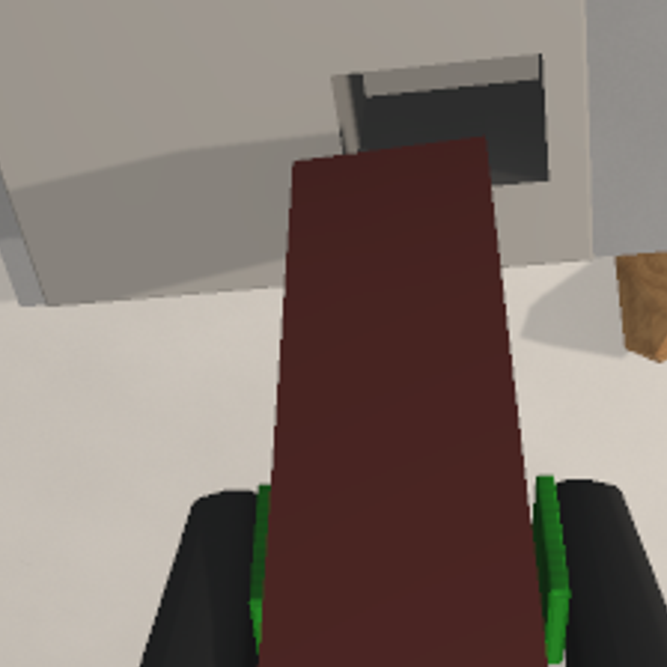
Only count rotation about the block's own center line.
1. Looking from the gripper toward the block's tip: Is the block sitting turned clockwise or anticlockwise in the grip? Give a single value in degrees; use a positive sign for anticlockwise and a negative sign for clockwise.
6
